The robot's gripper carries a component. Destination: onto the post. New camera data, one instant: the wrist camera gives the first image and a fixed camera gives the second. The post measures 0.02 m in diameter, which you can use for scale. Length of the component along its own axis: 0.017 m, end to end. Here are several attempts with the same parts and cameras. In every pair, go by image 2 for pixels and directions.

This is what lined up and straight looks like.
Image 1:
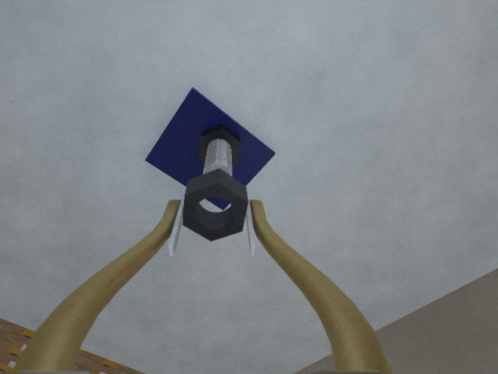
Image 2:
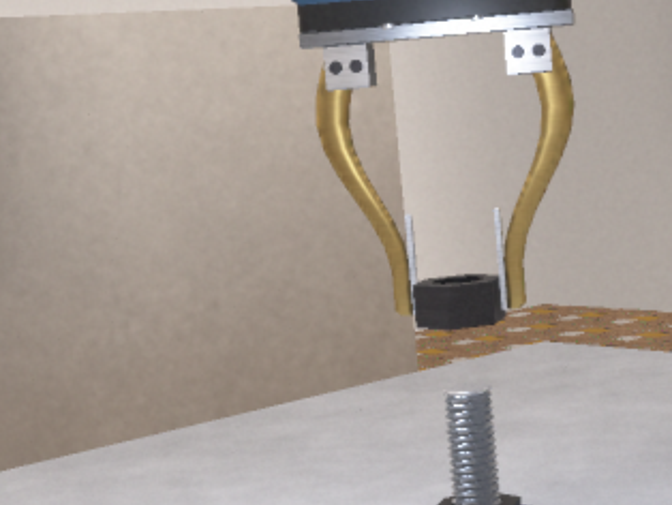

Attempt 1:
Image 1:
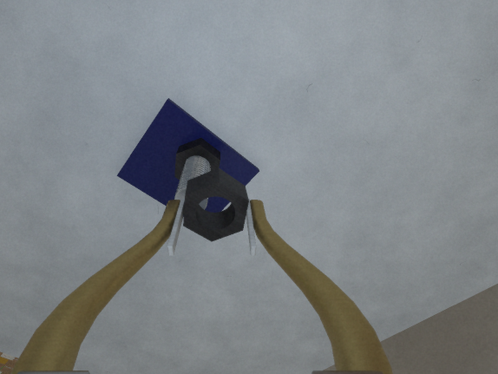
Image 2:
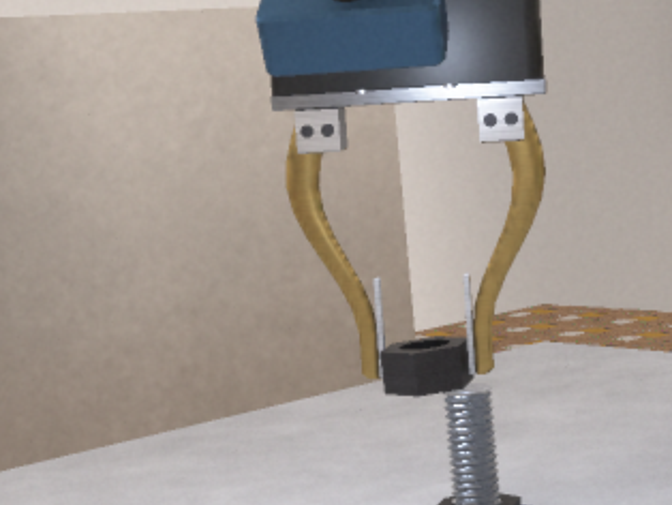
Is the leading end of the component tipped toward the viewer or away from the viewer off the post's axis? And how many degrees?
0 degrees

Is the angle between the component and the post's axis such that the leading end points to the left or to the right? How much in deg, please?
2 degrees right
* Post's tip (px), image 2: [467, 387]
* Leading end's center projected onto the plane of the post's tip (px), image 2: [430, 391]

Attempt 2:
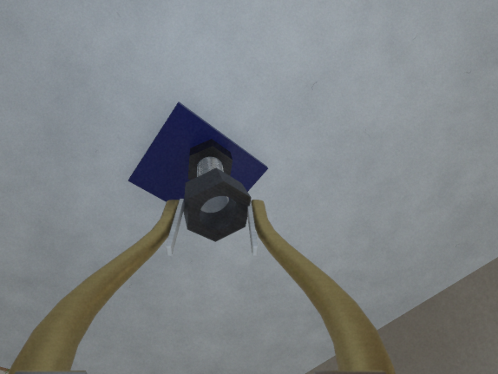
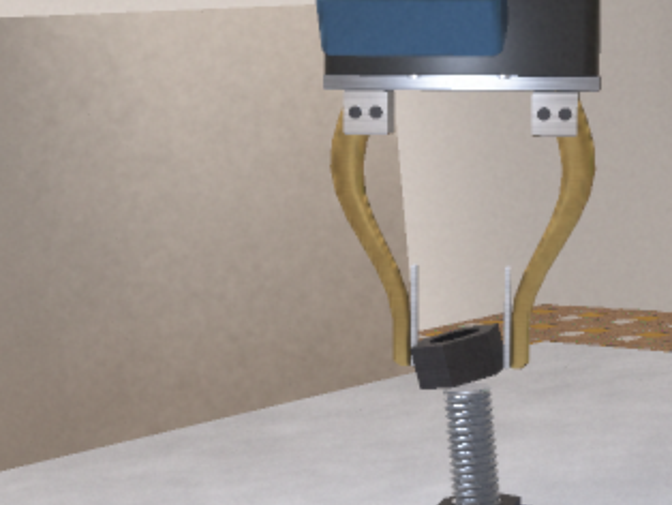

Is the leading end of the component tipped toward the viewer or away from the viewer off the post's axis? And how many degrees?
1 degree toward

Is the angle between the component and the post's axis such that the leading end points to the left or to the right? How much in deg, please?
9 degrees right
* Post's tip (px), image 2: [467, 387]
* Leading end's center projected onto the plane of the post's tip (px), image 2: [465, 390]

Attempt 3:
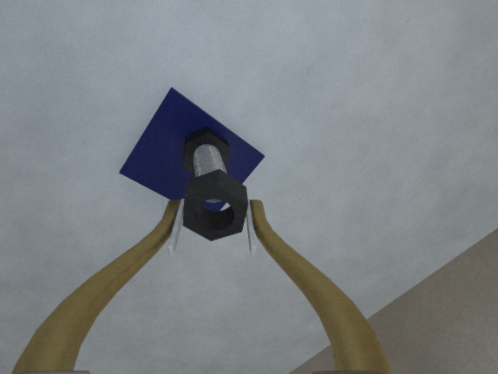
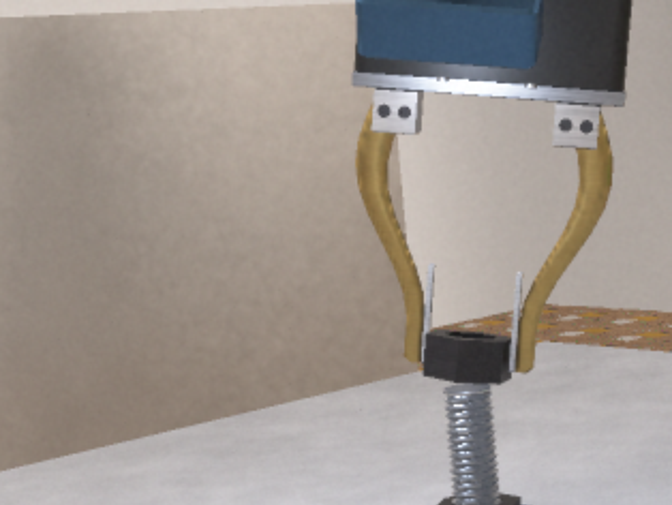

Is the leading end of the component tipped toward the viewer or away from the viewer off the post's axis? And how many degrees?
3 degrees toward

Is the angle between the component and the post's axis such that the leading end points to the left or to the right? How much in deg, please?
10 degrees left
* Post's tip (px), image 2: [467, 387]
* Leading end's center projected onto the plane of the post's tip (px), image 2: [467, 385]
